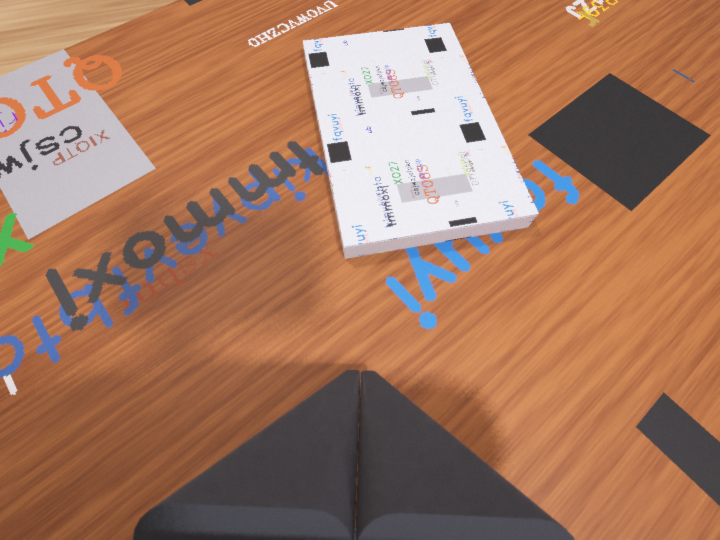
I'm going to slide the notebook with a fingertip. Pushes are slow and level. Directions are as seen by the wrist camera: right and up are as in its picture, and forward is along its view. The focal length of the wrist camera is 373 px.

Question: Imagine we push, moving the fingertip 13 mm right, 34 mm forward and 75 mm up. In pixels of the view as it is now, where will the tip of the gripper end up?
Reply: (390, 193)

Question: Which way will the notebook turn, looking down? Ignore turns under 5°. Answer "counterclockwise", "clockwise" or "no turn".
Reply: no turn

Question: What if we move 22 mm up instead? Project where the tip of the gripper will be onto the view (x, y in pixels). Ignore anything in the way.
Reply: (360, 323)

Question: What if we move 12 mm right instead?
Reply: (395, 385)
